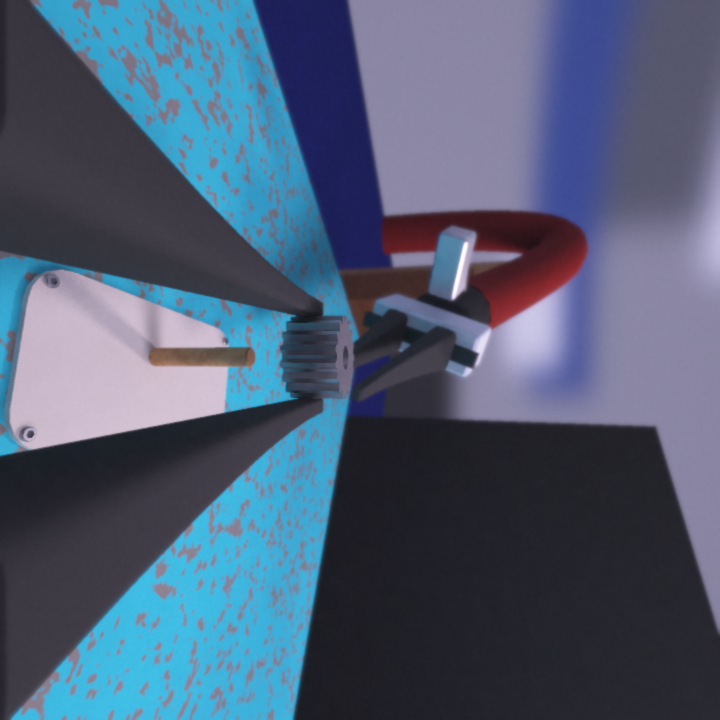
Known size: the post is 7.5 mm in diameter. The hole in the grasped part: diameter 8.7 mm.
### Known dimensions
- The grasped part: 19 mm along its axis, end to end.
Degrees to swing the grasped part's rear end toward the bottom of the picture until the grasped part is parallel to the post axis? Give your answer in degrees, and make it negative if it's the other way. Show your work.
Leading end at (295, 357)
10 mm back along its center line: (321, 357)
If it were straight, that would be at (321, 357)
The difference has a component of 0.1 px toward the bottom of the picture
At about 2.78 px/mm, that's 0.1 / 2.78 = 0.0 mm
Its rear end leans asin(0.0 / 10) = 0° that way
Final answer: 0

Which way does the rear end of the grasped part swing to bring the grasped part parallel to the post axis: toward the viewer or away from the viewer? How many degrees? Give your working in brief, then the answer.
If it were straight, the grasped part would be seen about 67° from end-on
It's seen about 70° from end-on
Its rear end leans 70 - 67 = 3° away from the viewer, so its leading end points toward the viewer
Final answer: toward, 3 deg
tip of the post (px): (251, 356)
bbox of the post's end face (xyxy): [247, 348, 255, 365]
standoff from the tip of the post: 17.5 mm
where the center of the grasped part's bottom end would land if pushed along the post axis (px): (251, 357)
